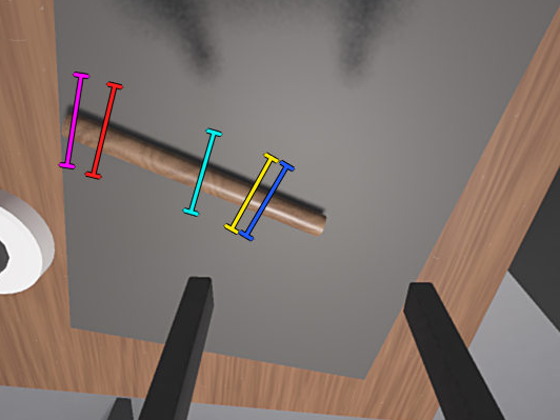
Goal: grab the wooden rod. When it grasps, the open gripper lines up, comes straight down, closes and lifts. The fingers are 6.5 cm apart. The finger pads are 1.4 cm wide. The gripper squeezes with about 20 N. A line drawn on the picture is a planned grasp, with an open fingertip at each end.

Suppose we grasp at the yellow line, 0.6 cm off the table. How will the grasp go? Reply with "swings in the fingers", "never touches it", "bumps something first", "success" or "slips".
success
